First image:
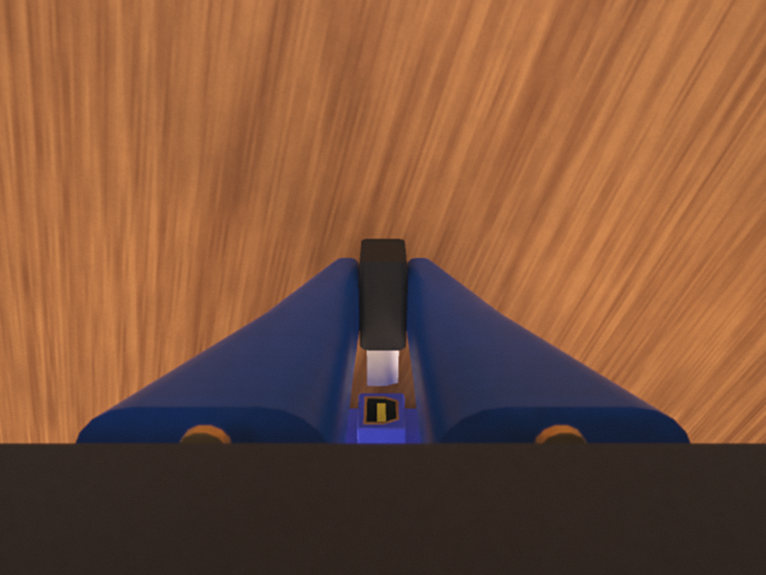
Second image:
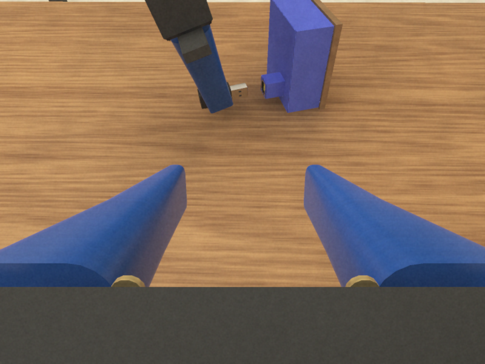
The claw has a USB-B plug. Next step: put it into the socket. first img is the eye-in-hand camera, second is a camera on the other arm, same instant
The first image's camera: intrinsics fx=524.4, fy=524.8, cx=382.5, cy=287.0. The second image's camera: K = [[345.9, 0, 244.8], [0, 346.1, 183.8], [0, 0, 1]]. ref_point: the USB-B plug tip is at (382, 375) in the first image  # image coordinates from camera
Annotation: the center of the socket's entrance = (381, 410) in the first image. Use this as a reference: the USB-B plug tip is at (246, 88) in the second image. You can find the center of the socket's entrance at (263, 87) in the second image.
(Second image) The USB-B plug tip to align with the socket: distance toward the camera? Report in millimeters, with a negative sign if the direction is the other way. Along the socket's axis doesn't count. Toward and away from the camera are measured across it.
0
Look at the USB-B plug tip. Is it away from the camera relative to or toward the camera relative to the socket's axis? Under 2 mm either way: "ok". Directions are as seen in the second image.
ok
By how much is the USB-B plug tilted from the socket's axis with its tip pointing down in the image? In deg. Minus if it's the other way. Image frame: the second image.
-2.5
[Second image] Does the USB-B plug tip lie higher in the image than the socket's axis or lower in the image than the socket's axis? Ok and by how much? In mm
1 mm higher
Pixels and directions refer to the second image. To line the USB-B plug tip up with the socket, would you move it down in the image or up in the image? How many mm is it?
1 mm down
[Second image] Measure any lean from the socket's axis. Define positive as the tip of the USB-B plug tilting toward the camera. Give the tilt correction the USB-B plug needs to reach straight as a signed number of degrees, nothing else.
-2.0
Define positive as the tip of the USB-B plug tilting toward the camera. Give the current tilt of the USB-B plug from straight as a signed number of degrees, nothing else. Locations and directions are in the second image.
2.0
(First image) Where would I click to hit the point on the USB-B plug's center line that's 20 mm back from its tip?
(382, 306)
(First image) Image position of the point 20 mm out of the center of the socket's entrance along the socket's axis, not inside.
(381, 350)
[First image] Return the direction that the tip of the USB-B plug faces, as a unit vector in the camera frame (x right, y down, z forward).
[0.00, 0.87, 0.50]
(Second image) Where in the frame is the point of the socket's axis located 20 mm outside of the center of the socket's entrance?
(236, 91)
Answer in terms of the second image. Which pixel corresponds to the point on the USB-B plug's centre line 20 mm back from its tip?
(219, 94)
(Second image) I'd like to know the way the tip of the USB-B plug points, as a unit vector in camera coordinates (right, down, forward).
[0.96, -0.24, 0.12]
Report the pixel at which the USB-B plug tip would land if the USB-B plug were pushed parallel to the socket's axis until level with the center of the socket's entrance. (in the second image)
(263, 86)
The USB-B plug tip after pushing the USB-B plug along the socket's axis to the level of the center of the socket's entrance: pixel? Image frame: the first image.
(382, 411)
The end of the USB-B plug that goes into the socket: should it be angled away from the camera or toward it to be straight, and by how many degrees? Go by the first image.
Away from the camera, 3.2°
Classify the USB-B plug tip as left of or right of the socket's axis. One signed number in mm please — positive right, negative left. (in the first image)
0
